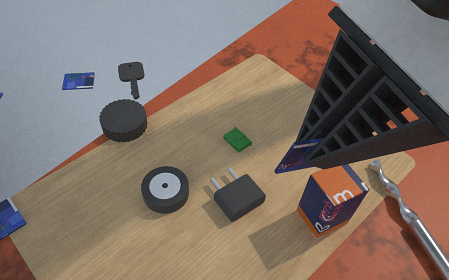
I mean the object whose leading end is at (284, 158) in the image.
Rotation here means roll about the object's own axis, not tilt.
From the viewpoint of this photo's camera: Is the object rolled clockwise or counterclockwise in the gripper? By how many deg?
4° clockwise
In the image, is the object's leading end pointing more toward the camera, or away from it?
toward
